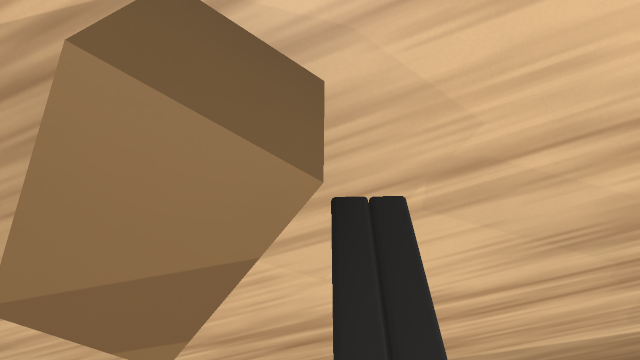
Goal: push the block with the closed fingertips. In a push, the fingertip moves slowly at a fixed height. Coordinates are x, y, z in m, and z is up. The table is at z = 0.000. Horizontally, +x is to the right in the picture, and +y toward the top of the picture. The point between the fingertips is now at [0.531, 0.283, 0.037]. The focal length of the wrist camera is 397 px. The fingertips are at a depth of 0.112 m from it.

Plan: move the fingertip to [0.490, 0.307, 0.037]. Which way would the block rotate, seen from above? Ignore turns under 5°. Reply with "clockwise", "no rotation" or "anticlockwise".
anticlockwise

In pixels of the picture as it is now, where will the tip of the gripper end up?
[207, 155]

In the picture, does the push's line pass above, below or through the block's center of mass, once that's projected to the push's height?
Above it

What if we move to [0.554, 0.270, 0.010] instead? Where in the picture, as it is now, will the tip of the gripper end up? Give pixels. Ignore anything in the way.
[423, 206]
